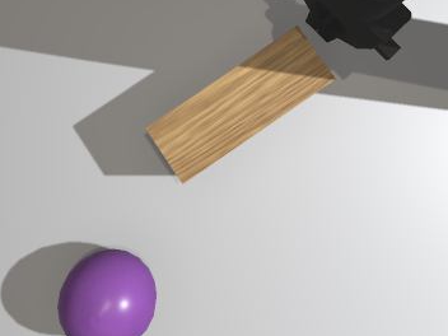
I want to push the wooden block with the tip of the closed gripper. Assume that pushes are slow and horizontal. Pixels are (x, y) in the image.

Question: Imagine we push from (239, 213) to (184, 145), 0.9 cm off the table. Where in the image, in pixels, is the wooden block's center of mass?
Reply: (238, 106)

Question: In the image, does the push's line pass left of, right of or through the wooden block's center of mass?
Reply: Left of it

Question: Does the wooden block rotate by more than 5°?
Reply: Yes
